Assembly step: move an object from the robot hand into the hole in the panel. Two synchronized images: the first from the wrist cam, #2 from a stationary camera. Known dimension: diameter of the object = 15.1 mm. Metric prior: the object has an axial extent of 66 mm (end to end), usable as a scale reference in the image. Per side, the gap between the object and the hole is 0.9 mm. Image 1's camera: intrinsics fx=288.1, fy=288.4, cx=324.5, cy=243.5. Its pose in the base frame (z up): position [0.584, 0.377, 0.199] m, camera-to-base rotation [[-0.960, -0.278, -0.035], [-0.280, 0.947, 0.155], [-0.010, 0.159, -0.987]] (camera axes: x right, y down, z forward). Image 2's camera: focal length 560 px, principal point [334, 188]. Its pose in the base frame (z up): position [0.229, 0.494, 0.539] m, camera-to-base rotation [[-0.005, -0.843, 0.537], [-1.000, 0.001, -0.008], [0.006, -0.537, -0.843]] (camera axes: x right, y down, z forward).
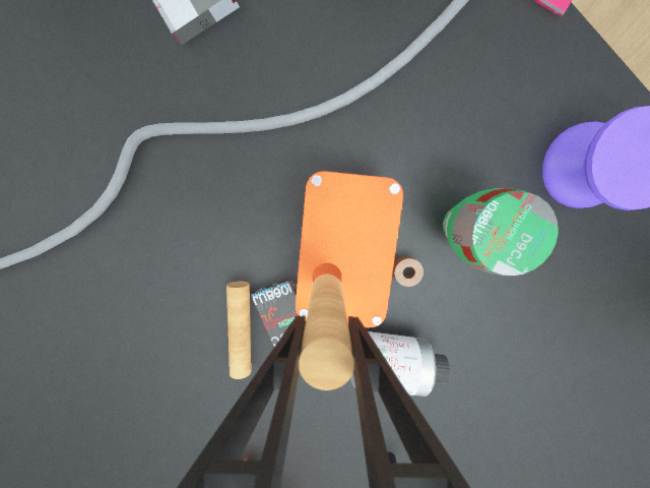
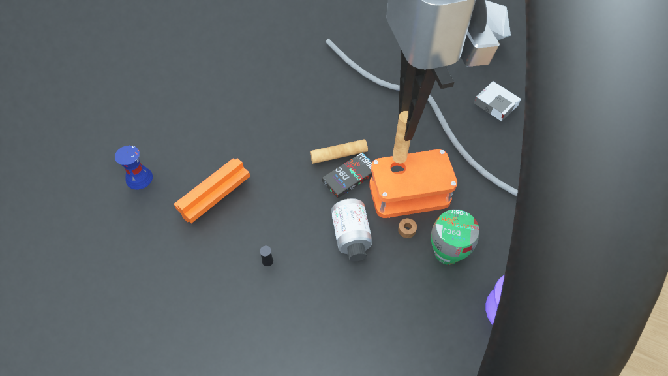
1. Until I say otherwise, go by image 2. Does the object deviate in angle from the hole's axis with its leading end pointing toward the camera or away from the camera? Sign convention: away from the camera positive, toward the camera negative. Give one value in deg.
0
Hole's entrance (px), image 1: [327, 277]
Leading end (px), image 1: [326, 288]
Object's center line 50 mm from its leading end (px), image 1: [326, 336]
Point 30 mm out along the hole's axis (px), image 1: [326, 295]
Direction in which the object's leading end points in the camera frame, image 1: [0.01, -0.16, 0.99]
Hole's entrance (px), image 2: [398, 167]
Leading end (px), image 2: [399, 157]
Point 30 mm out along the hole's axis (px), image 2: [401, 151]
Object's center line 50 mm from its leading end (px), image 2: [405, 127]
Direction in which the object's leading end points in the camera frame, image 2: [-0.01, 0.54, 0.84]
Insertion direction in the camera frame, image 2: [-0.01, 0.54, 0.84]
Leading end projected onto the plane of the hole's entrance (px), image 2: [397, 167]
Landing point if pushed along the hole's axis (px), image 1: [327, 278]
